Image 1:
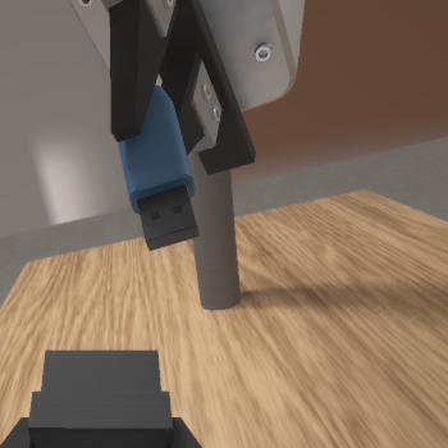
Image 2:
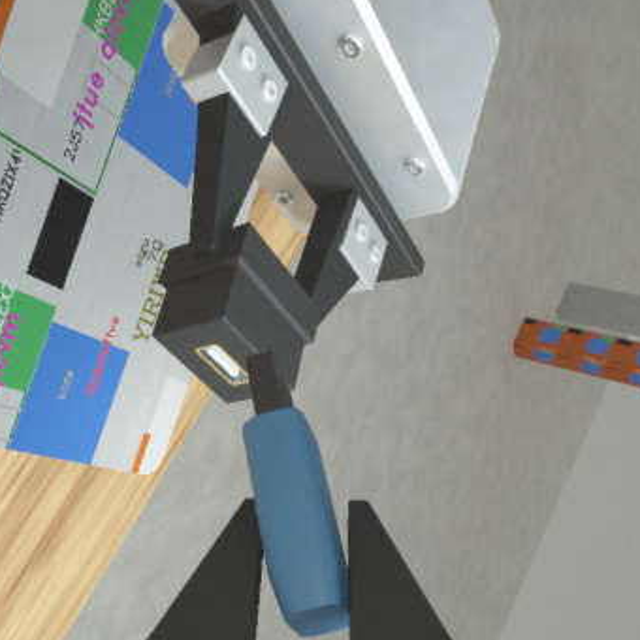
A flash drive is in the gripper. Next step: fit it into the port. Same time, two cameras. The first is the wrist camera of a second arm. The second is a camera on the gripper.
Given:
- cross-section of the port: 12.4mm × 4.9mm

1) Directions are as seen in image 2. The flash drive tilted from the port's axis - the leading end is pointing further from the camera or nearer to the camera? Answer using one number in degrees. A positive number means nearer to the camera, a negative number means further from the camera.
-6.3
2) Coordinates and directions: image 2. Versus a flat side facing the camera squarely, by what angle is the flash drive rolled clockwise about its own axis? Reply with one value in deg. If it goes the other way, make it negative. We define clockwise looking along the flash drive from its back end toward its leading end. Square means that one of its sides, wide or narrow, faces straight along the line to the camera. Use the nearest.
-9.3
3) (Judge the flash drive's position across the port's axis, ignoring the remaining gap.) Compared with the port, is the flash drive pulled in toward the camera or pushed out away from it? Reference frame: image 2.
Pulled in
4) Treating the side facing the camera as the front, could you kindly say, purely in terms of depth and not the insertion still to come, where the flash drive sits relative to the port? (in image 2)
In front of it
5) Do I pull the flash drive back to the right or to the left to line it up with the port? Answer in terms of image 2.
left
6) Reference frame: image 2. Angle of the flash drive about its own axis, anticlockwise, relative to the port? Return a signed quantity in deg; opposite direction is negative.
-17.1
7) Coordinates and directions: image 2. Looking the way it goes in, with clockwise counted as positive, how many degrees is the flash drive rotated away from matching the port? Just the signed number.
+17.1
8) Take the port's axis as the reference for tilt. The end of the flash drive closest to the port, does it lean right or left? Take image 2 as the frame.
It leans left.
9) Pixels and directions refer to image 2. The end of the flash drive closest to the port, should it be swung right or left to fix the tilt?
It should be swung right.
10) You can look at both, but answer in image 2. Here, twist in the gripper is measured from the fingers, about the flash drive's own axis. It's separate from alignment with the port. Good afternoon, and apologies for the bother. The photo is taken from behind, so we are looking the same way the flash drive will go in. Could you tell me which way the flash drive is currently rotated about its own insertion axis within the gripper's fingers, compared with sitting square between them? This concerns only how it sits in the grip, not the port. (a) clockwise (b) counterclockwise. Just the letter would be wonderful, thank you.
b
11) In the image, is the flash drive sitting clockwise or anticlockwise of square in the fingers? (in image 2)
anticlockwise
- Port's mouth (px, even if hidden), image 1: [102, 374]
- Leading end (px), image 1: [172, 239]
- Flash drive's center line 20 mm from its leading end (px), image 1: [156, 171]
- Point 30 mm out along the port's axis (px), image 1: [103, 293]
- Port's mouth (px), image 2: [224, 365]
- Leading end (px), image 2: [267, 373]
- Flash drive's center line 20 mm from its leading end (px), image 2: [290, 479]
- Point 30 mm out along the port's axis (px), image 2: [190, 494]
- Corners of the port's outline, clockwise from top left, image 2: [197, 350], [216, 345], [251, 379], [232, 383]
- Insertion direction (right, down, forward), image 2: [0.15, -0.87, 0.47]
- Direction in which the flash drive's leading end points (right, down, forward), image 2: [-0.20, -0.85, 0.49]
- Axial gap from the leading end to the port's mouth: 18.6 mm
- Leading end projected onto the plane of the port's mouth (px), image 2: [287, 286]
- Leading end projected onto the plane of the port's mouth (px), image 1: [179, 292]
